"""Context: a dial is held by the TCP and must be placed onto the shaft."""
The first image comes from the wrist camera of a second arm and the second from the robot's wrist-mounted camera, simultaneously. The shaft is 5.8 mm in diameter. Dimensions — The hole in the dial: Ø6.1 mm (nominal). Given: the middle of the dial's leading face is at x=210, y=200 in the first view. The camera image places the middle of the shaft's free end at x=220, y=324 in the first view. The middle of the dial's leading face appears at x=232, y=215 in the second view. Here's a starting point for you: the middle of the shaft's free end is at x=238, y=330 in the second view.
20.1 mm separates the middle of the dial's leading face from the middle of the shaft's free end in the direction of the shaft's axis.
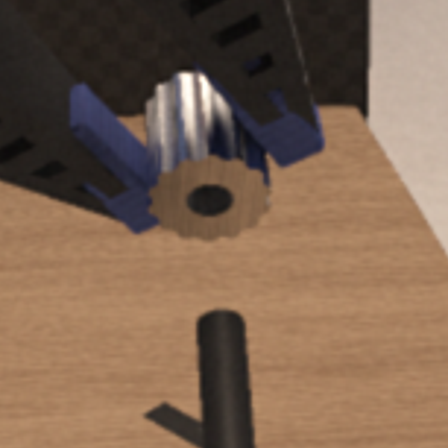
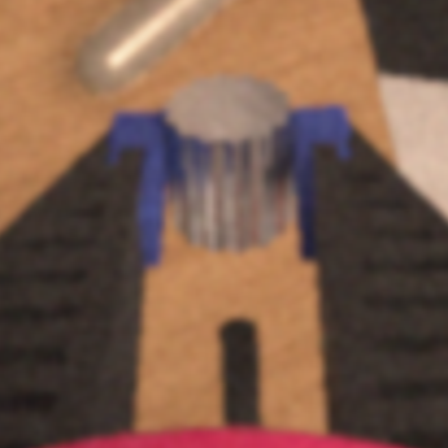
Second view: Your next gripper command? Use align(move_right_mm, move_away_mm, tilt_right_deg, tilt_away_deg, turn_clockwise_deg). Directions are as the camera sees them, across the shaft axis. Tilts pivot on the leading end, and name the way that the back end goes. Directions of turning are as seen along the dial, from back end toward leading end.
align(0.1, -0.1, 0, 0, 0)
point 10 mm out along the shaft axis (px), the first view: x=215, y=259
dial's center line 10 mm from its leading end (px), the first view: x=205, y=147
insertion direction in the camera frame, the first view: [-0.04, 0.85, -0.53]
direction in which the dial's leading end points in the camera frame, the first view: [-0.04, 0.85, -0.53]
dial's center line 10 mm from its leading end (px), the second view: x=230, y=152
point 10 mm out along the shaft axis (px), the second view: x=236, y=275
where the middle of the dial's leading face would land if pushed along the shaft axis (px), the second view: x=237, y=330
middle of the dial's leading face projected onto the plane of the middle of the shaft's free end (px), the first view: x=219, y=324
